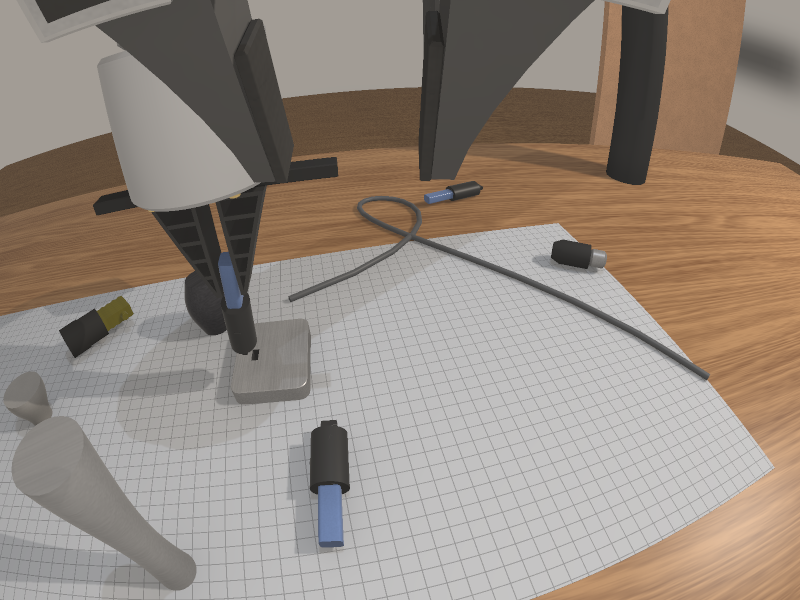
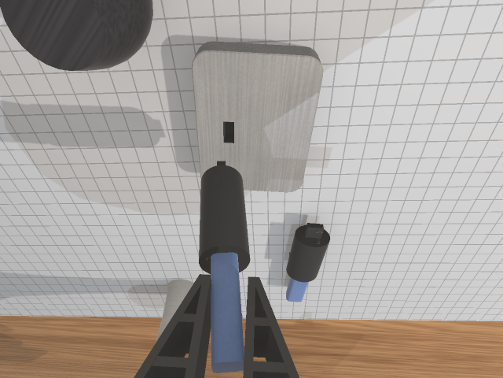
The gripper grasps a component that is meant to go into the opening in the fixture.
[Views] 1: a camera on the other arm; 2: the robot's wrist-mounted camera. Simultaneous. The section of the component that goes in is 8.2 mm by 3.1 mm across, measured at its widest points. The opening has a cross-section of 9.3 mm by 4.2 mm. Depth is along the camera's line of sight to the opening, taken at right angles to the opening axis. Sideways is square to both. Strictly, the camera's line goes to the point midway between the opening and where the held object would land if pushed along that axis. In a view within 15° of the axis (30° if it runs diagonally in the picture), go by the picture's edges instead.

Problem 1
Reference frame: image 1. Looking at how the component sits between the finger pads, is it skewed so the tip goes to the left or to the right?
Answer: left
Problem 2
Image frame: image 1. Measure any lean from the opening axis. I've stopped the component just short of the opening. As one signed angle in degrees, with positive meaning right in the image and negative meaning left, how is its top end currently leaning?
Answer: 4°
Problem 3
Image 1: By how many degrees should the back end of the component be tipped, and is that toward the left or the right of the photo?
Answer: 4°, toward the left.
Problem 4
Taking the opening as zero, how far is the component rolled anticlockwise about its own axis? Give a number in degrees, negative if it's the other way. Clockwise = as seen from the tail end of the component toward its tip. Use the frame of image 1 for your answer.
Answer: 0
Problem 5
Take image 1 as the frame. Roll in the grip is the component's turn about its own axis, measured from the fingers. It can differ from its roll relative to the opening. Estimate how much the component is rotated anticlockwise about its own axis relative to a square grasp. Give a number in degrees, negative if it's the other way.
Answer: -1
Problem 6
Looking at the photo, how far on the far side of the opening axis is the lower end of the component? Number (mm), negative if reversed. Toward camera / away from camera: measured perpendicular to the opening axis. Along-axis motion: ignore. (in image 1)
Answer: -7
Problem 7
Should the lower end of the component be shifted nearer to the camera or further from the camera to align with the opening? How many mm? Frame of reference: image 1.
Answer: further, 7 mm
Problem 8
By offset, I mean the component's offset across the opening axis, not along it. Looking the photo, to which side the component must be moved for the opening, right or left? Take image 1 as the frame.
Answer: Right
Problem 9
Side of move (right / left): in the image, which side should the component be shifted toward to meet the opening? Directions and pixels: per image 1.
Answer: Right
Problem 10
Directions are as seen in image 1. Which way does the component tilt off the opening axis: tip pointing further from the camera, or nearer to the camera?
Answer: further
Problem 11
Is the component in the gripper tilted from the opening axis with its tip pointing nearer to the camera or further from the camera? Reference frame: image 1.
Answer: further
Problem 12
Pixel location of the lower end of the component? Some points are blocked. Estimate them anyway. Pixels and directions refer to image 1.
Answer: [245, 349]
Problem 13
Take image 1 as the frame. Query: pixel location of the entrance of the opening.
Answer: [255, 354]
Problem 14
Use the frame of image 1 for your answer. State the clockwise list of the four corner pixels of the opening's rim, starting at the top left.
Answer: [252, 349], [259, 349], [257, 360], [251, 360]
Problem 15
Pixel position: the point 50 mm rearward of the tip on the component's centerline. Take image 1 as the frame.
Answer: [231, 284]
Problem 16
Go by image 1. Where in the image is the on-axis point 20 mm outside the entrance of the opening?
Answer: [246, 329]
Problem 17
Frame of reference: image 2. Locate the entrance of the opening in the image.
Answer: [228, 132]
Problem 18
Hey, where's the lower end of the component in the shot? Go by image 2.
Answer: [221, 168]
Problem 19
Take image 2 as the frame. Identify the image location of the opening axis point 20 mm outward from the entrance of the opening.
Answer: [223, 162]
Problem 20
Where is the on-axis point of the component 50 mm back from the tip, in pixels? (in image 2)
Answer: [226, 299]
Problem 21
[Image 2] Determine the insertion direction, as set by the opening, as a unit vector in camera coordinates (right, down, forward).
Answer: [0.04, -0.65, 0.76]
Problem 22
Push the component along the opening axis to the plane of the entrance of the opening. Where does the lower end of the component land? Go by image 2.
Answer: [224, 150]
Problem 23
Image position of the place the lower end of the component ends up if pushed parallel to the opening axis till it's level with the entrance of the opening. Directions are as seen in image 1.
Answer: [251, 364]
